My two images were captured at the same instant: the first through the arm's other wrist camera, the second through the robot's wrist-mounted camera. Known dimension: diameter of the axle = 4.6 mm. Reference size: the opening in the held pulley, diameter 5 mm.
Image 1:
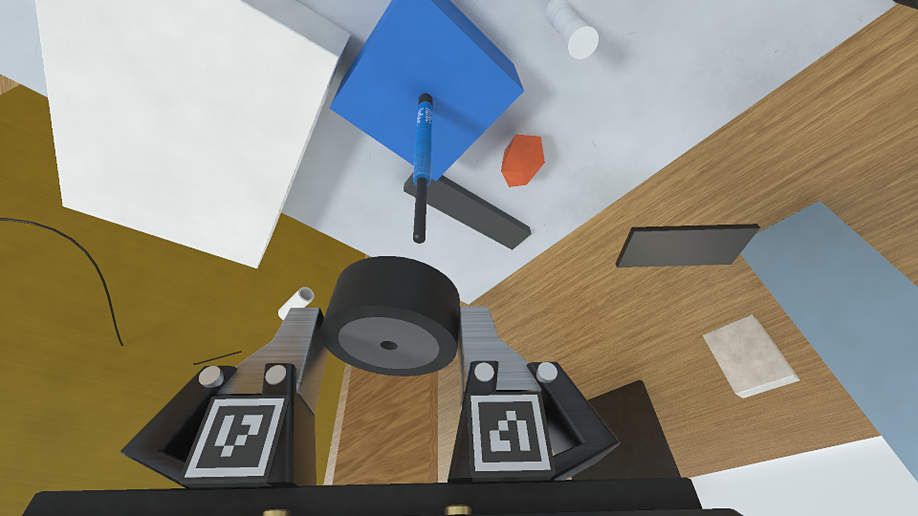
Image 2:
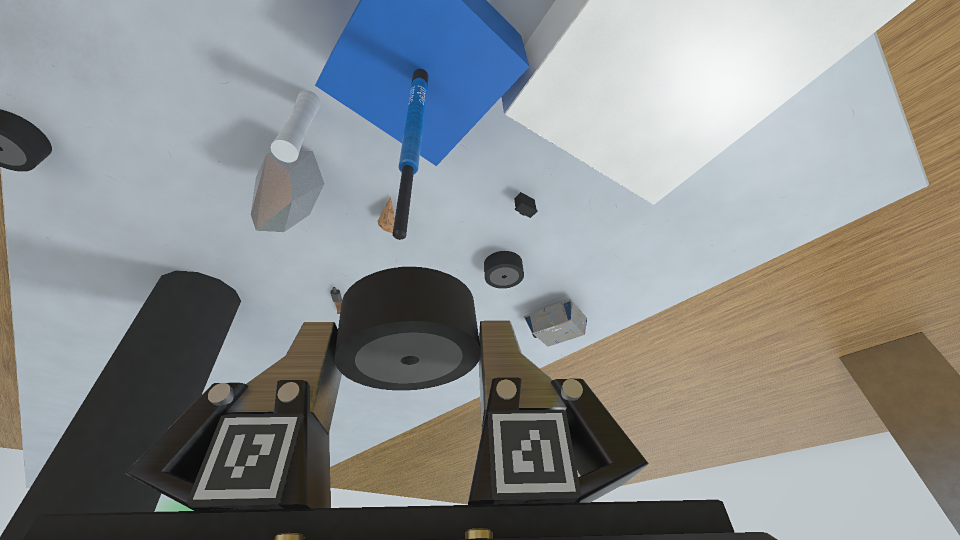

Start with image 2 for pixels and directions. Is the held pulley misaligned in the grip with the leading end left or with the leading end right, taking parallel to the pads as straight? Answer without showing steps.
left
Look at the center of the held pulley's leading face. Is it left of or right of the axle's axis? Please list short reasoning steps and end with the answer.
Leading end at x=409, y=307, axle at x=399, y=236
Gap along the axis ≈ 26.8 mm
Pushed straight on, it lands at x=415, y=241
Its miss has a component of 17.0 px right
Scale that way ≈ 3.02 px/mm
Offset = 17.0 / 3.02 = 5.6 mm
Final answer: right
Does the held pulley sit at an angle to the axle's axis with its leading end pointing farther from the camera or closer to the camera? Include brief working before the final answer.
Leading end at x=409, y=307
10 mm back along its center line: x=409, y=336
If it were straight, that would be at x=406, y=336
The difference has a component of 0.5 px closer to the camera
At about 1.81 px/mm, that's 0.5 / 1.81 = 0.3 mm
Its back end leans asin(0.3 / 10) = 2° that way, so its leading end points farther from the camera
Final answer: farther
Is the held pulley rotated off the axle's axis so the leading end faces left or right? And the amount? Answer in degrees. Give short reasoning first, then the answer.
Leading end at x=409, y=307
10 mm back along its center line: x=409, y=336
If it were straight, that would be at x=406, y=336
The difference has a component of 3.1 px right
At about 3.63 px/mm, that's 3.1 / 3.63 = 0.9 mm
Its back end leans asin(0.9 / 10) = 5° that way, so its leading end points left
Final answer: 5° left
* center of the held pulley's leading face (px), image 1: x=398, y=296
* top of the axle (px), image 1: x=419, y=240
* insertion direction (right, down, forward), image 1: [-0.03, -0.72, 0.69]
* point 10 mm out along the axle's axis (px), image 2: x=396, y=259
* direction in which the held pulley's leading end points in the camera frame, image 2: [-0.11, -0.76, 0.64]
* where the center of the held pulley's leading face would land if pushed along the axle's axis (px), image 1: x=404, y=236
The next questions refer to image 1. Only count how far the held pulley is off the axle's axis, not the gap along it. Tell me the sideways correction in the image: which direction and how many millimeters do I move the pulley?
Right, 5.5 mm
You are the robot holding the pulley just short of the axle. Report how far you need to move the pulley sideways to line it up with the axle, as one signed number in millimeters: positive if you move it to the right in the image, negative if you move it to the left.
+5.5 mm
